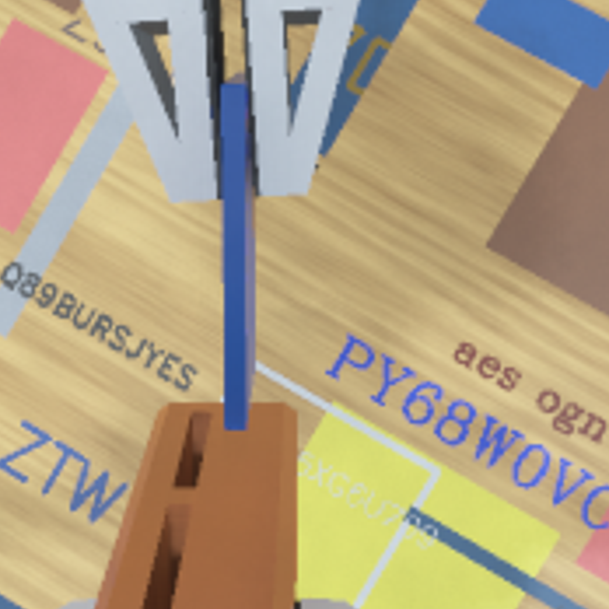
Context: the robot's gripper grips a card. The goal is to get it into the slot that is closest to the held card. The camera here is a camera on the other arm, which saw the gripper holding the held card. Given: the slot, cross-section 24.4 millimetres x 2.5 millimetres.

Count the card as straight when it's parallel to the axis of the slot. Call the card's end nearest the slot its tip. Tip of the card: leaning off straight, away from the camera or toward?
Toward
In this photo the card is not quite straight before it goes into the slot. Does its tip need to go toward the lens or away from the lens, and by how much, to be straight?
Away from the lens, 2°
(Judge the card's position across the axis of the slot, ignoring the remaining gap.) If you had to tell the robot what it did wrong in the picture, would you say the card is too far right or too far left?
I'd say it's too far right.
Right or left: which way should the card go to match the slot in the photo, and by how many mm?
Left, 5 mm
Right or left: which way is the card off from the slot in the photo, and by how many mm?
Right, 5 mm
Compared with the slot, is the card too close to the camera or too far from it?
Too close
